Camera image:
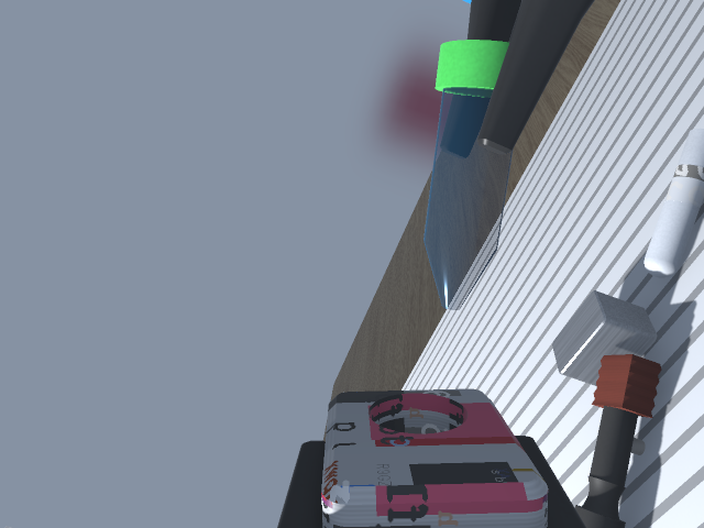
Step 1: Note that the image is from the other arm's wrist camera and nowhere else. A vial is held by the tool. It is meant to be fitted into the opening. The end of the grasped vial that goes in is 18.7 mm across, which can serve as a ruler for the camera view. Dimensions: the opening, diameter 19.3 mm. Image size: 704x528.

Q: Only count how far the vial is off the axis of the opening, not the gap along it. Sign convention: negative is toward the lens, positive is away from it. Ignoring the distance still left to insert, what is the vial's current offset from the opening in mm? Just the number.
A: 40.7
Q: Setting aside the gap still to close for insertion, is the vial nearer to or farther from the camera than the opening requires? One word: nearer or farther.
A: farther
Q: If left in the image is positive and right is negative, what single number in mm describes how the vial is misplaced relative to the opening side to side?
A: -7.4 mm
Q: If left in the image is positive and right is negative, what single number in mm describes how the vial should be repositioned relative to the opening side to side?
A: +7.4 mm
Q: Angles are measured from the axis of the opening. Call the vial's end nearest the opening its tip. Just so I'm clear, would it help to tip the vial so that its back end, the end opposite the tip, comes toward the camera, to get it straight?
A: No
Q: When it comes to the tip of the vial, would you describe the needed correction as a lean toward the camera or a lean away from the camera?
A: Toward
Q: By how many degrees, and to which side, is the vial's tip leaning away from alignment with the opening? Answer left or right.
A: 7 degrees, left
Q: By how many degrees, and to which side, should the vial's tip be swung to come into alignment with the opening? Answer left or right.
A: 7 degrees, right
